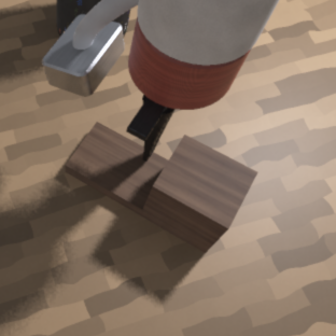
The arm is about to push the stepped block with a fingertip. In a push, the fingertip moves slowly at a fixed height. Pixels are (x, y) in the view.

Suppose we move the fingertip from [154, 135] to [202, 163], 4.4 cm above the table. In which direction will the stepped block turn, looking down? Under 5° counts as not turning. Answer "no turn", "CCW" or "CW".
CW
